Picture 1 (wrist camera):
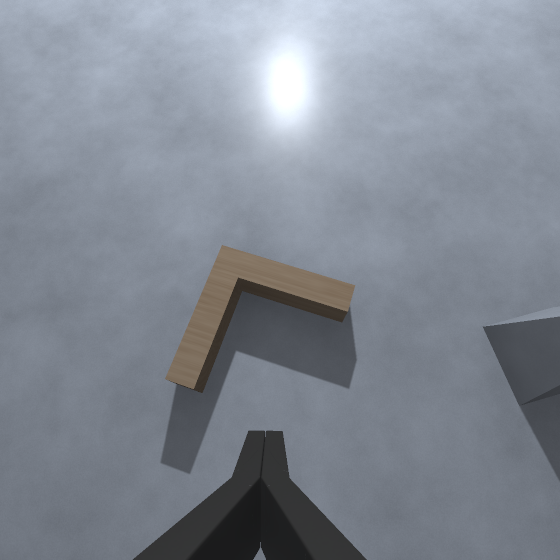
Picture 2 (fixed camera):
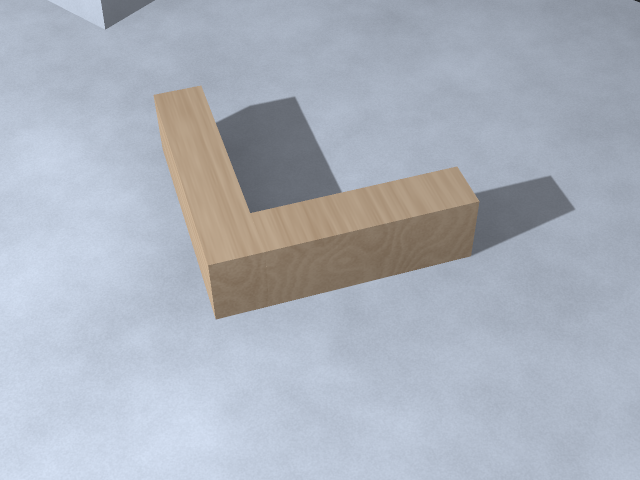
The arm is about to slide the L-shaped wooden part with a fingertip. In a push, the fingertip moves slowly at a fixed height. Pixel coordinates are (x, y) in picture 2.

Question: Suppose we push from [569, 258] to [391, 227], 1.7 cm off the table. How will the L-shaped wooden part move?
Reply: It slides, and turns counterclockwise by about 15° (seen from above).
